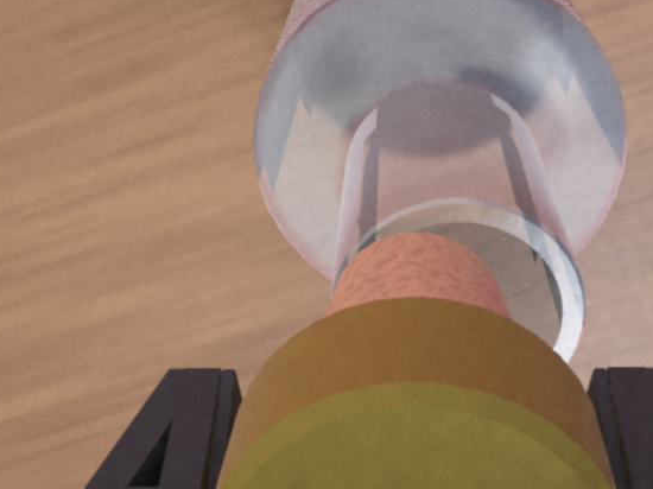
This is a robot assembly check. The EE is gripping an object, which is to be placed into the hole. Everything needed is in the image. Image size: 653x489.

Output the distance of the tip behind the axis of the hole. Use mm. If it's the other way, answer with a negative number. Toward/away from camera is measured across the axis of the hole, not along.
-2.1

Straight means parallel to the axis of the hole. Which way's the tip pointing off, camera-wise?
Away from the camera.

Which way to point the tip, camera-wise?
Toward the camera.

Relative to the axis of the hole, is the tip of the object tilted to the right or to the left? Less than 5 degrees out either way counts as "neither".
neither

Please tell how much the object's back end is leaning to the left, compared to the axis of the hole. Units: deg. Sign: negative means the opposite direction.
1

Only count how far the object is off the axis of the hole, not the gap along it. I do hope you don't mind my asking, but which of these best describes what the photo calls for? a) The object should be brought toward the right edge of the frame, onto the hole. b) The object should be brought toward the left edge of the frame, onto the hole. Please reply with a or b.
a

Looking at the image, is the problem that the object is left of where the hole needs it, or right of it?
It's left of it.

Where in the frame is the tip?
(417, 309)

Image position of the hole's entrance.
(458, 316)

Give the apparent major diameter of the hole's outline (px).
209 px

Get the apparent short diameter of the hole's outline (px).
181 px

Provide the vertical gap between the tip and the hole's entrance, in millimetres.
1.6 mm

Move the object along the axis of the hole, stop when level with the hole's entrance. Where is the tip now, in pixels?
(416, 299)
